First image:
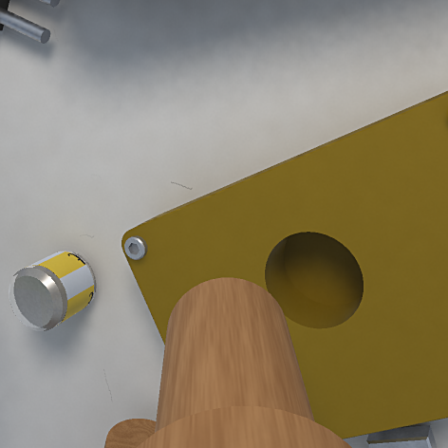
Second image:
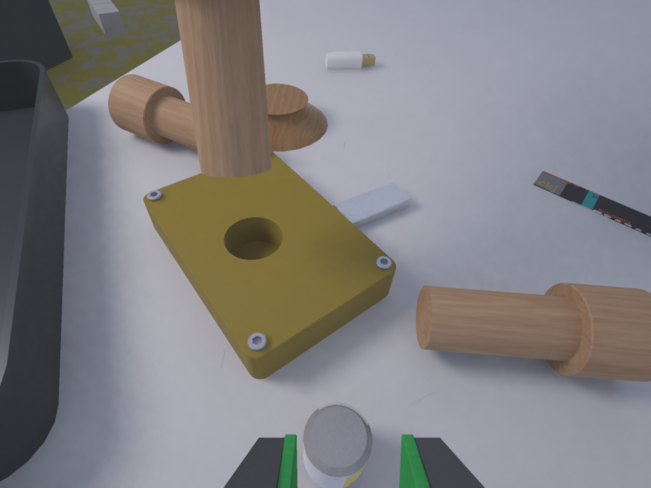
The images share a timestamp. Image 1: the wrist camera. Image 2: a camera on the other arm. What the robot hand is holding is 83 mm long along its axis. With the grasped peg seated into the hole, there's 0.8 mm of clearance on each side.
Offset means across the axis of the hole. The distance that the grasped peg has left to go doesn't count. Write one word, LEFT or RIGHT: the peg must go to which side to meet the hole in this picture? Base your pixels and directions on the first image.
RIGHT
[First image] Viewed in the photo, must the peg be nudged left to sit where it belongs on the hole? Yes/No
No
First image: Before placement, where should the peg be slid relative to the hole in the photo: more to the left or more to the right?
It should be slid more to the right.
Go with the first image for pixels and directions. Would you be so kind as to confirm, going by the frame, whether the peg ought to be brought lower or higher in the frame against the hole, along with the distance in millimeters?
Lower, 2.4 mm
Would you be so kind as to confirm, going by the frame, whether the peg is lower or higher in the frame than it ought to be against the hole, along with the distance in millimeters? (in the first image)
Higher, 2.4 mm
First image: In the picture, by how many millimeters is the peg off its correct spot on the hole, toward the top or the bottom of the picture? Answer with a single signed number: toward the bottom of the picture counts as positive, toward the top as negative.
-2.4 mm
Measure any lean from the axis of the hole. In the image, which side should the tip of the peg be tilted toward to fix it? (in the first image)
Right
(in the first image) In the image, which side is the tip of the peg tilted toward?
Left
